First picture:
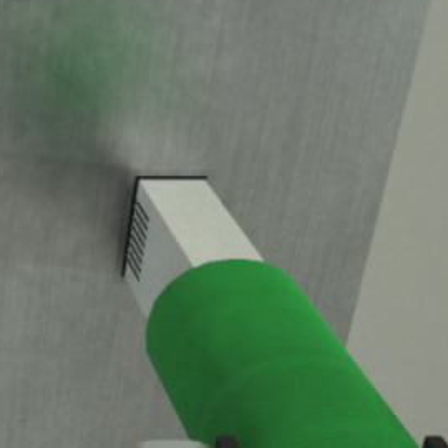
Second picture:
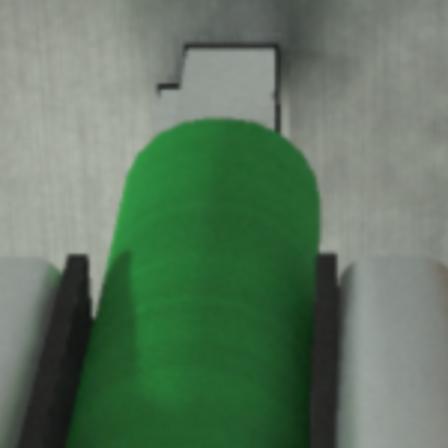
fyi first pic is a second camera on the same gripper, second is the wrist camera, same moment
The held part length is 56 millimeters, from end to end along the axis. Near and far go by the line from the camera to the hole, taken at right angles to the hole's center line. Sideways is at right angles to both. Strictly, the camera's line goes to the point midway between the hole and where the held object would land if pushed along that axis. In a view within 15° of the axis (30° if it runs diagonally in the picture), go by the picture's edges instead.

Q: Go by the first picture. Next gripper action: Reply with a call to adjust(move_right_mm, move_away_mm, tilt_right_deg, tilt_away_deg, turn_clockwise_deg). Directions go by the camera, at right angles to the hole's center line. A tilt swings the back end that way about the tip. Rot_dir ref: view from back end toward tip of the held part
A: adjust(0.0, 0.0, 0, 0, 0)
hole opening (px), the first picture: (162, 227)
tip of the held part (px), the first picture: (163, 228)
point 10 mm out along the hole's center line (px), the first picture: (199, 287)
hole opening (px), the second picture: (233, 116)
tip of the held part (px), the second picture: (233, 117)
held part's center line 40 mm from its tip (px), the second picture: (198, 400)
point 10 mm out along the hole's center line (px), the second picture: (226, 173)
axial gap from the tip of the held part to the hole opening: 0.2 mm
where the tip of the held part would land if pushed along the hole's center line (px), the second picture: (234, 116)
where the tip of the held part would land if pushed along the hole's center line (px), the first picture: (162, 227)
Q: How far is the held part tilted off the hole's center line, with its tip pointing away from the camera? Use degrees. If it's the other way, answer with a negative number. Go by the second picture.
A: 0
